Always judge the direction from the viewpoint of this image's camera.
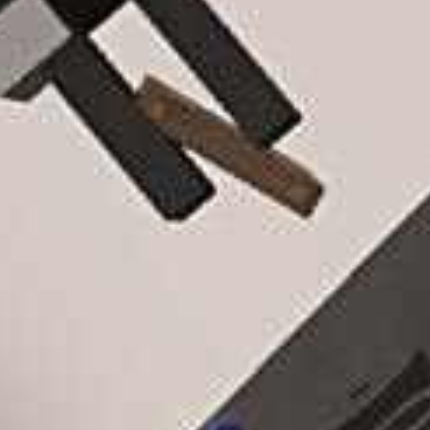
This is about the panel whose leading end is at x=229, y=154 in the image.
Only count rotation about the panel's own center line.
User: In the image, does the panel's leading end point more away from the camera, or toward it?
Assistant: Toward

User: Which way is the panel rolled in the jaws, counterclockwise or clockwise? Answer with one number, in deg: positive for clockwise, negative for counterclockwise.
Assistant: -19
